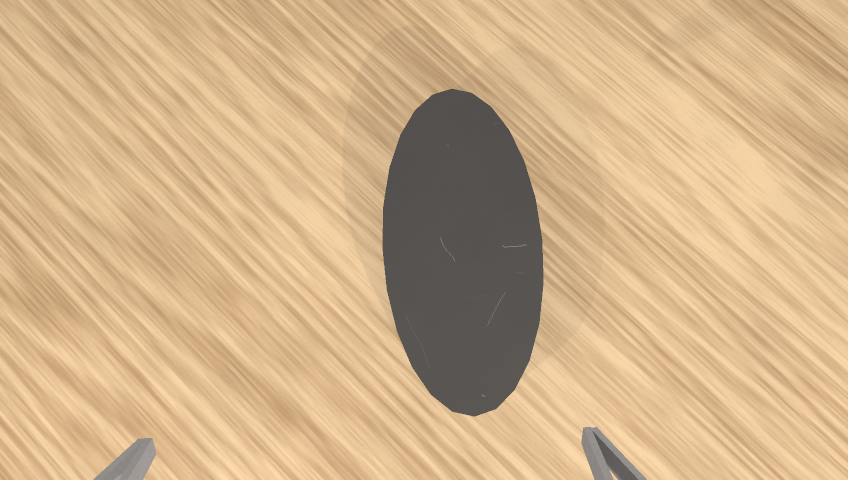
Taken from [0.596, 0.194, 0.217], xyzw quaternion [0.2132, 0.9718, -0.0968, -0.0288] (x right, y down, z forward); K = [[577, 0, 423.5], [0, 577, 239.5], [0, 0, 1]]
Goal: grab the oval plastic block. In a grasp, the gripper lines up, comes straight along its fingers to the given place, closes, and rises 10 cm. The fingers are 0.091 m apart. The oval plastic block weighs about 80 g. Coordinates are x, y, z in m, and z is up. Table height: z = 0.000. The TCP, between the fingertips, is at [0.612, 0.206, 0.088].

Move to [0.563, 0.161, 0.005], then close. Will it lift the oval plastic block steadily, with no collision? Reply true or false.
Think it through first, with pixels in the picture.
Open fingertips: [337, 240] and [579, 235]
Their height above the table: 0.005 m
Way in: clear.
The fingers overlap it by 0.016 m from their tips.
Width at the pads: 0.056 m
Once gripped, the pads press on it head-on.
Weight: about 80 g
Center of mass: [460, 247]
The pads can hold that.
Answer: true
